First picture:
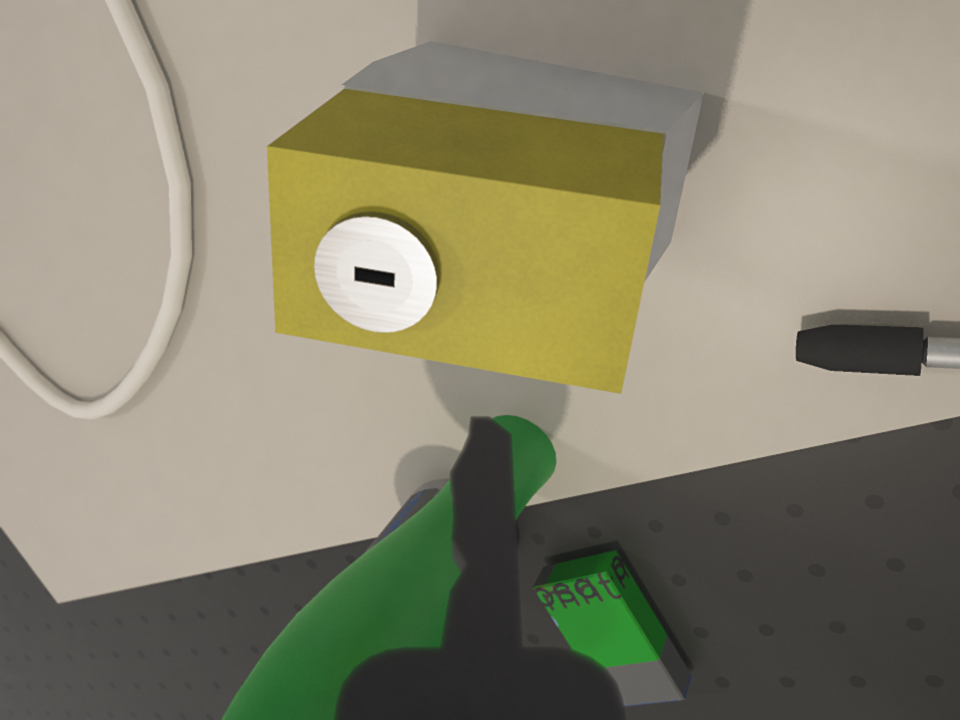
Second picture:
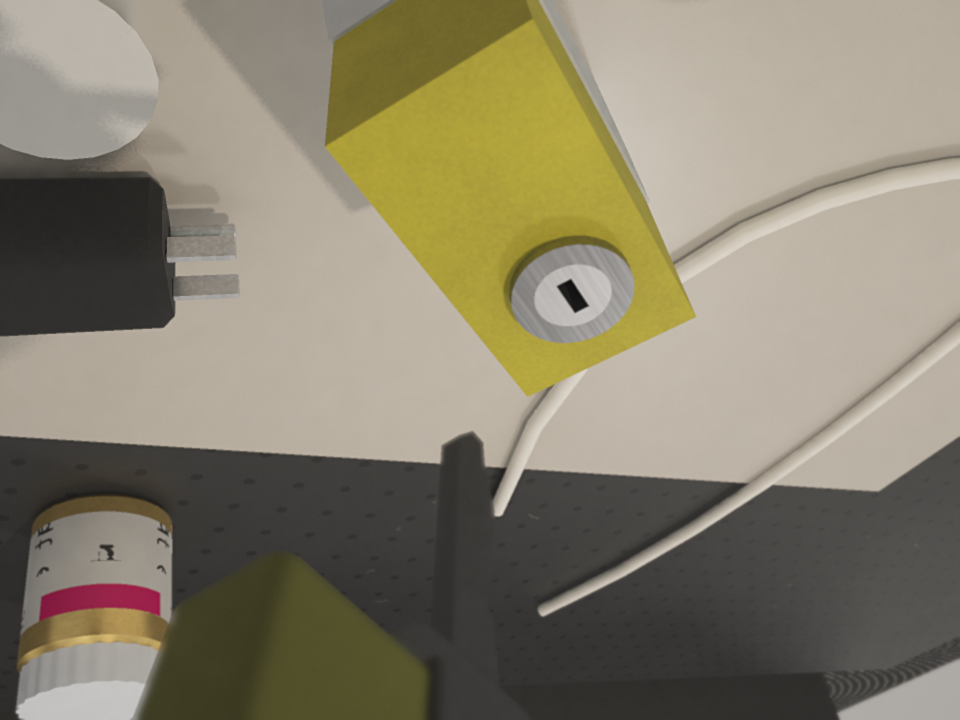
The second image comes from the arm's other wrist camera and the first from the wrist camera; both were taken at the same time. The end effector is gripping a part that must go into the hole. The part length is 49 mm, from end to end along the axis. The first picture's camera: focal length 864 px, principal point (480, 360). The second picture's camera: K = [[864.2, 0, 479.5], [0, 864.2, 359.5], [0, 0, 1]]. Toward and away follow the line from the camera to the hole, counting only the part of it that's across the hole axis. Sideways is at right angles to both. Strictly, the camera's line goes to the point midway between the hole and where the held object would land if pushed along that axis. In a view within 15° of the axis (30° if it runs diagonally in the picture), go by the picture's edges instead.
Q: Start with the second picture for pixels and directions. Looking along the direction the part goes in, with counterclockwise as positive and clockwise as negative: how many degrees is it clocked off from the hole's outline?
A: 5°
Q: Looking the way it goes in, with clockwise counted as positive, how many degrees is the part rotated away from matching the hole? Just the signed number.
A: -5
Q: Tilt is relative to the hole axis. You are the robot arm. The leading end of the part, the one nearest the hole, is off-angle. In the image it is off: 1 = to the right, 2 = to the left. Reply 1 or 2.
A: 1
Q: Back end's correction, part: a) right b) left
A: a
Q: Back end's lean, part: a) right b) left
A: b
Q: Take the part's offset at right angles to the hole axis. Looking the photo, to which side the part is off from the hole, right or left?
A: Left
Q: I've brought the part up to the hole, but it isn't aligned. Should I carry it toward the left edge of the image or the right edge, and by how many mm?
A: The right edge, 16.3 mm
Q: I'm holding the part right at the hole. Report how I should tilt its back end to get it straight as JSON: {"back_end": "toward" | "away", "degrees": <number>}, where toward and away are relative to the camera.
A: {"back_end": "away", "degrees": 11}
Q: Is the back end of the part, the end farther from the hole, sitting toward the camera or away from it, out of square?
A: Toward the camera
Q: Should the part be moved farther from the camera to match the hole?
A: Yes
